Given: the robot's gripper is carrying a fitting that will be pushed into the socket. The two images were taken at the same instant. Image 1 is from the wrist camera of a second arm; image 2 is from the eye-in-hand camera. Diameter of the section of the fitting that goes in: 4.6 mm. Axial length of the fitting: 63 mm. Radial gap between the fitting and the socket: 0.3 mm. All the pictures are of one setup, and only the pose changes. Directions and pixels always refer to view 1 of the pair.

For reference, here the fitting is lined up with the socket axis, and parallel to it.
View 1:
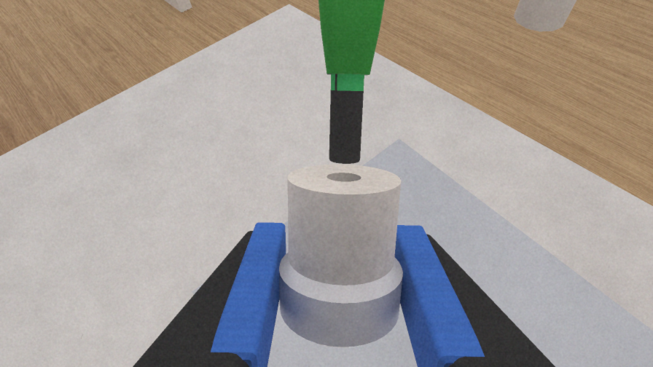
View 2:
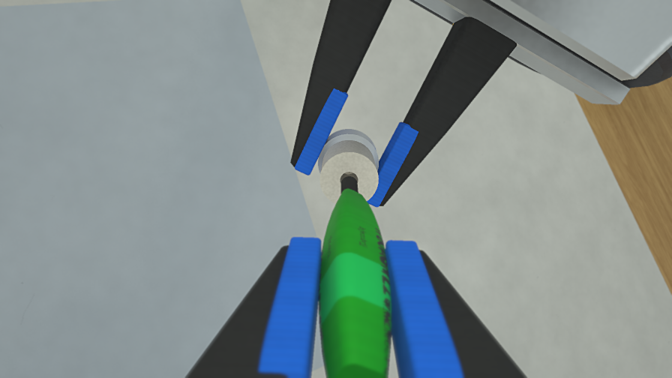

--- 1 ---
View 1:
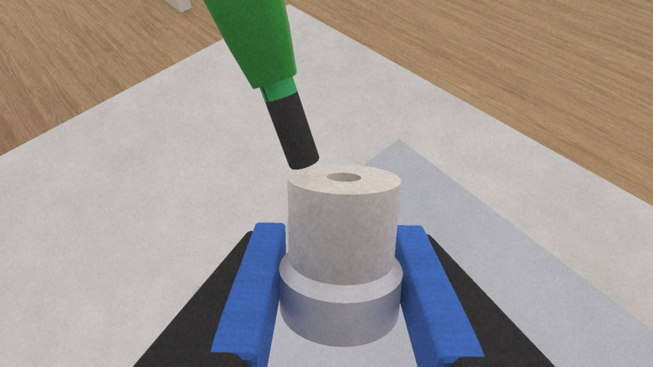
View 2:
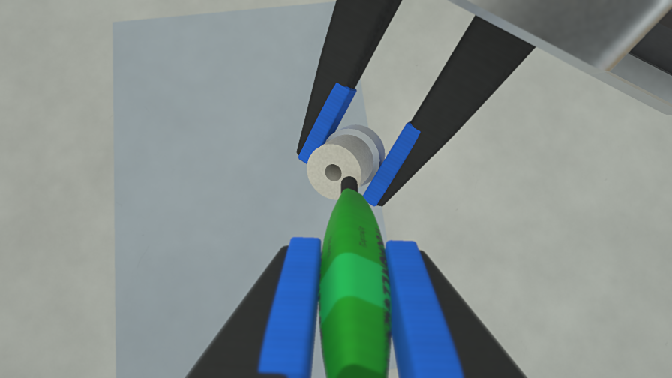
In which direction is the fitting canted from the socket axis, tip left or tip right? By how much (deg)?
right, 18°

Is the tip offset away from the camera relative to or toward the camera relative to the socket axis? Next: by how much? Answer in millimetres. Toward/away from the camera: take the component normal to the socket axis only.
toward, 1 mm

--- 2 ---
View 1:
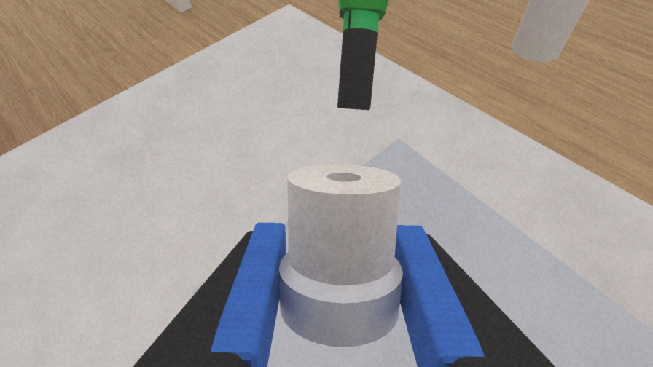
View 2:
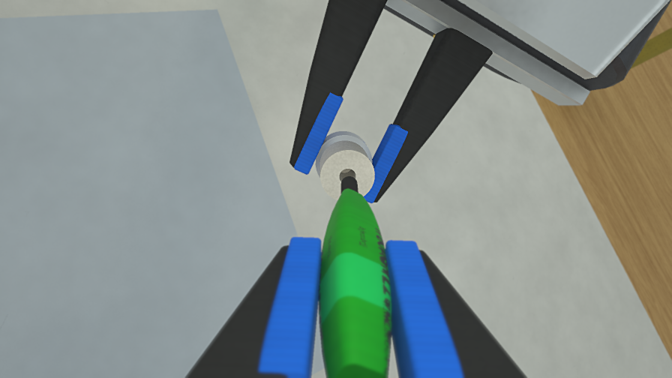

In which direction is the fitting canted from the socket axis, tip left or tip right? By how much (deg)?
left, 2°

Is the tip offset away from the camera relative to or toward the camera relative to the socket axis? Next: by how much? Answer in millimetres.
toward, 1 mm

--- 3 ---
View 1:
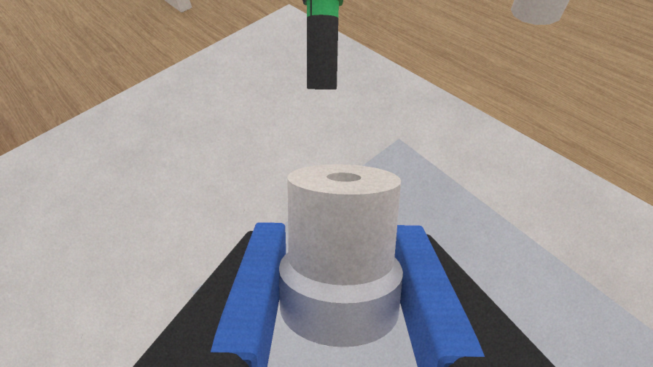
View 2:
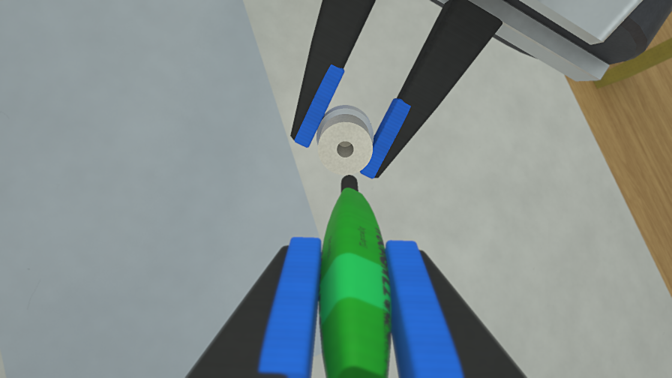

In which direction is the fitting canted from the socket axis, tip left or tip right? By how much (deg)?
0°

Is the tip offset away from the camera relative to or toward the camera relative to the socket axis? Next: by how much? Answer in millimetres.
away, 5 mm
